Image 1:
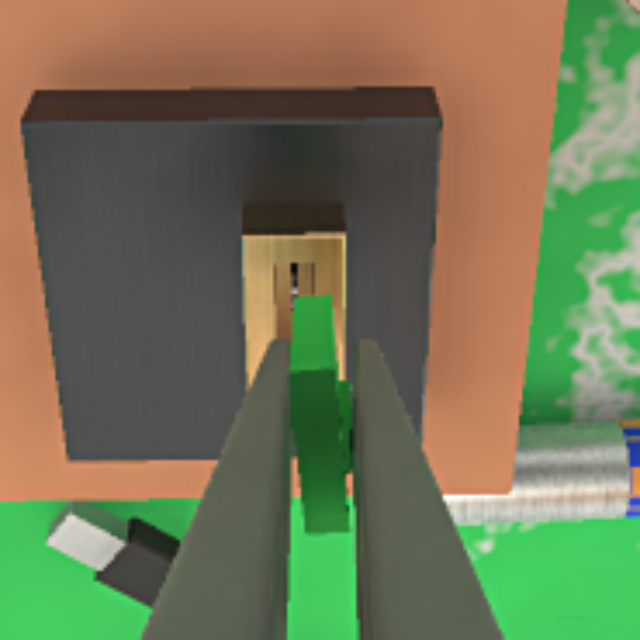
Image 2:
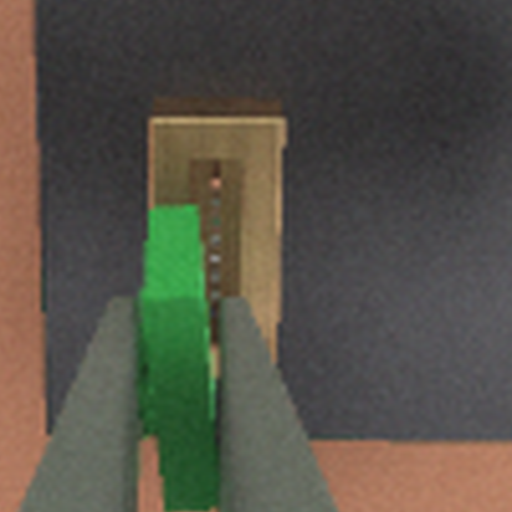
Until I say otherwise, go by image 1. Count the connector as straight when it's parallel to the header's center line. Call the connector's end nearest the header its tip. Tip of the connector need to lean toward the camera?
Yes
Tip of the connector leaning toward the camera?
No
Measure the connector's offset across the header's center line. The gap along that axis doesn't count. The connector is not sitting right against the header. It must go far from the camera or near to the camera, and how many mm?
Far from the camera, by 1.1 mm.
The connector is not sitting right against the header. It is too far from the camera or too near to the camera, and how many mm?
Too near to the camera, by 1.1 mm.
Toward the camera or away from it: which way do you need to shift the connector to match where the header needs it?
Away
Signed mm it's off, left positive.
-3.0 mm
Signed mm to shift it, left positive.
3.0 mm
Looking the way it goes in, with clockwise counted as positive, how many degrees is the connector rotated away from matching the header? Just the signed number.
-5.3
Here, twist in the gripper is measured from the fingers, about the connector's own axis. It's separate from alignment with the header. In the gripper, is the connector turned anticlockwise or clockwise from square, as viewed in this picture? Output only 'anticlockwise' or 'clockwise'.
anticlockwise
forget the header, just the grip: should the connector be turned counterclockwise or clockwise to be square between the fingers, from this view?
clockwise
